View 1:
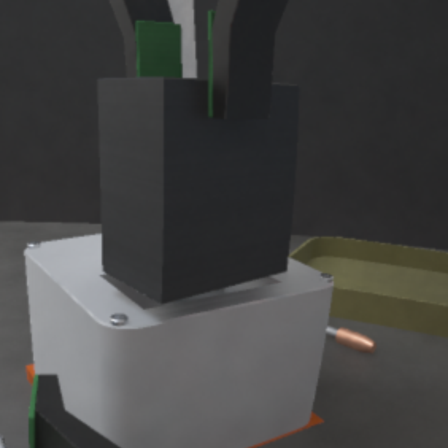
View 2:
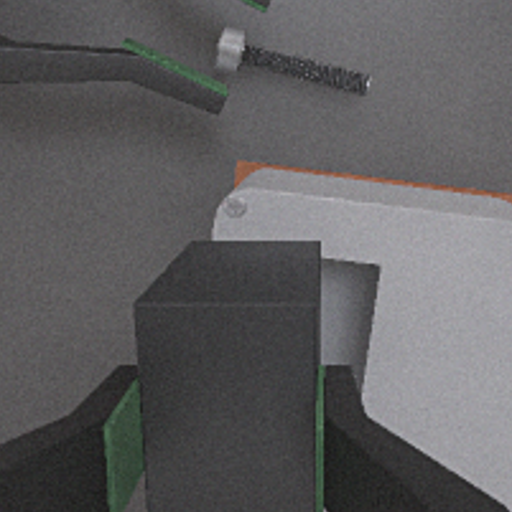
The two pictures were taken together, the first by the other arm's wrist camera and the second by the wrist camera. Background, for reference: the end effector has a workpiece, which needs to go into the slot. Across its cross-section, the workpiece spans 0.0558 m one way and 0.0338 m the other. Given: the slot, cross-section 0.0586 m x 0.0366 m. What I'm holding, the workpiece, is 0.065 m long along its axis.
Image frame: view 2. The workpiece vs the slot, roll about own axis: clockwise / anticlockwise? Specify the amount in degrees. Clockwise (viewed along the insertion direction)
Anticlockwise, 7°
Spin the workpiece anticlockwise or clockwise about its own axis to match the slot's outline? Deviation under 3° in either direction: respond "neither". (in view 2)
Clockwise
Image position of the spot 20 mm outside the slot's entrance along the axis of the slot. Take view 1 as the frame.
(192, 226)
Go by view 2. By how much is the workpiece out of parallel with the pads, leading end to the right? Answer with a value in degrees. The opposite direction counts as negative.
0
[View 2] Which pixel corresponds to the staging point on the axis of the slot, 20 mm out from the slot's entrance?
(301, 380)
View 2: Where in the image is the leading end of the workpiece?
(258, 339)
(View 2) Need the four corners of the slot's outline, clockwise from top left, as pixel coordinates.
(250, 248), (381, 264), (352, 456), (229, 442)
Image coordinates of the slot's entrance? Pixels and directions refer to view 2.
(303, 356)
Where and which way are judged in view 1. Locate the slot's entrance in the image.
(190, 278)
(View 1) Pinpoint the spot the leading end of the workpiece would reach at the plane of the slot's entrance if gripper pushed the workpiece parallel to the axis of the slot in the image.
(196, 292)
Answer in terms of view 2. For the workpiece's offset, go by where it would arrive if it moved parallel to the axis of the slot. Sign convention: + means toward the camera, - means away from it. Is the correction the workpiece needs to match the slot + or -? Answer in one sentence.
The correction is -.
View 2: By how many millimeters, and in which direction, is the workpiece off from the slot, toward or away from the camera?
5.2 mm toward the camera
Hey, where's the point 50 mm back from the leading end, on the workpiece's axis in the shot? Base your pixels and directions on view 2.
(238, 412)
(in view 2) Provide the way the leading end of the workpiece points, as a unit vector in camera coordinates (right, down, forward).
[0.00, -0.25, 0.97]
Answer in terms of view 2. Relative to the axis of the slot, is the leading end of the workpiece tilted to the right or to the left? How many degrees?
Right, 1°
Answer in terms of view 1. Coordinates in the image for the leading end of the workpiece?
(197, 271)
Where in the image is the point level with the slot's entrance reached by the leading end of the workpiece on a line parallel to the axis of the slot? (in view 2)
(260, 332)
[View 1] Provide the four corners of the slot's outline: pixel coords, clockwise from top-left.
(99, 275), (225, 254), (281, 282), (143, 309)
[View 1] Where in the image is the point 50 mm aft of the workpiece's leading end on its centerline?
(201, 124)
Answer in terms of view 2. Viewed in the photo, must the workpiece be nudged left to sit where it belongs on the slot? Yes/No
No
